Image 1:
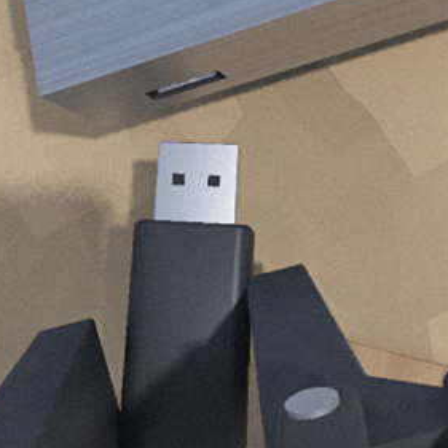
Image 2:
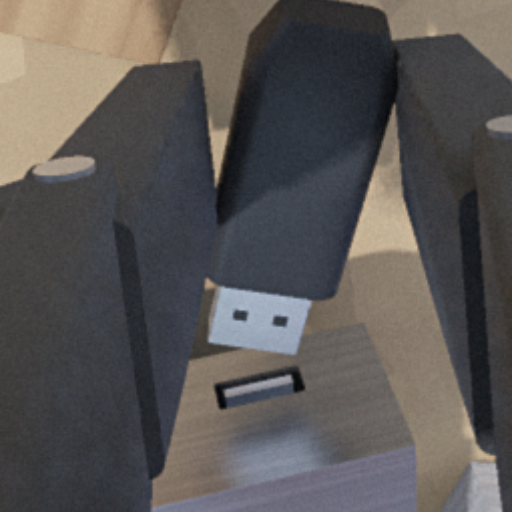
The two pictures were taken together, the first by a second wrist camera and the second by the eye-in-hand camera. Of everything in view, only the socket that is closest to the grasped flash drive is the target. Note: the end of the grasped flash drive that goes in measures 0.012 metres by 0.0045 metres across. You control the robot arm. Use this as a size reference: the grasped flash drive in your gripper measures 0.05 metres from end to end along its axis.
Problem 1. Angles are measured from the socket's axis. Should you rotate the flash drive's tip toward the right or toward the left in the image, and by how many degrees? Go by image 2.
Toward the right, 16°
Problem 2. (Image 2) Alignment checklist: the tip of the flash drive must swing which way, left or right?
right
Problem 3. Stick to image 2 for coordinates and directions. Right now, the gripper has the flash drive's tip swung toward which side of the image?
Left
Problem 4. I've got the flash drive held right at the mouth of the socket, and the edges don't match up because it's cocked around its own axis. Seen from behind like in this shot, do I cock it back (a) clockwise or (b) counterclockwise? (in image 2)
b
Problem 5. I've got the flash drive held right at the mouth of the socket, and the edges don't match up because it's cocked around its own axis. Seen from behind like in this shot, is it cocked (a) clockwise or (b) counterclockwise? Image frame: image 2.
a
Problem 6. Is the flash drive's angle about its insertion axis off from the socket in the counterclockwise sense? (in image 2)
No.
